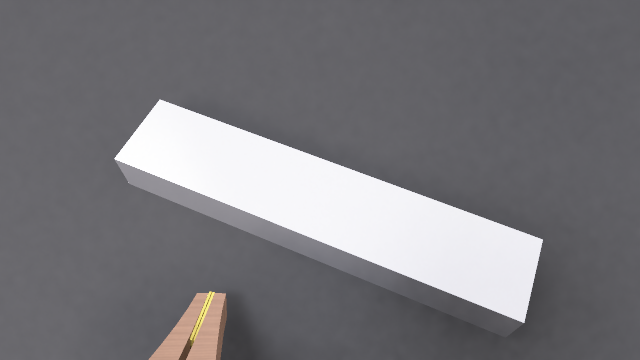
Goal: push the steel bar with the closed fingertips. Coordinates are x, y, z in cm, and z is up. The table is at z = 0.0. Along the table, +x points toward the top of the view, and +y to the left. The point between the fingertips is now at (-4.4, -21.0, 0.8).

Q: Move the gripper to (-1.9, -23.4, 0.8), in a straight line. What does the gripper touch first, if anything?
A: The steel bar

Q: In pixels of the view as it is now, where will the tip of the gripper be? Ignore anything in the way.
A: (305, 218)

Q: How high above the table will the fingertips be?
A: 0.8 cm
